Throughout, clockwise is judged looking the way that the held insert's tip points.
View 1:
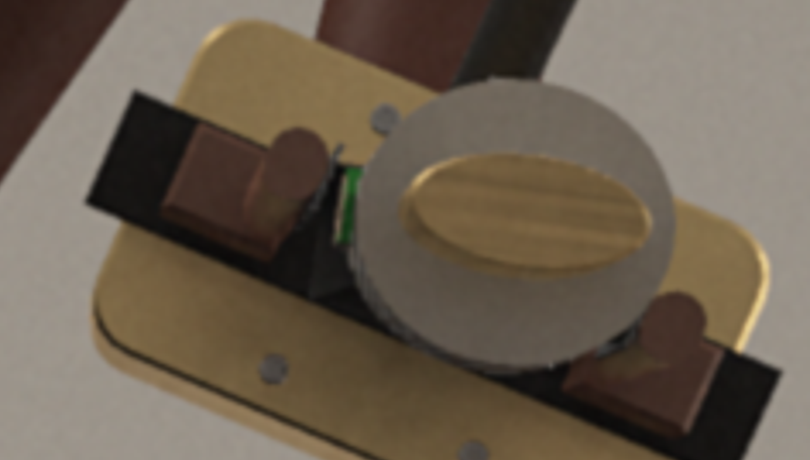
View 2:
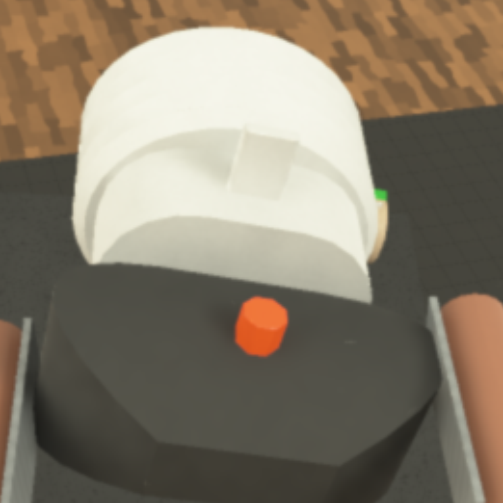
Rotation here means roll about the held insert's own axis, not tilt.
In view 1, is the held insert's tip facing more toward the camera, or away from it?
toward
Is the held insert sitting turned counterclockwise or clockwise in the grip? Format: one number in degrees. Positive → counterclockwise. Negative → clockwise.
-16
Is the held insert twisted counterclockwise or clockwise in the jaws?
clockwise
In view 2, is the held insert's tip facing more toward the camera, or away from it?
away
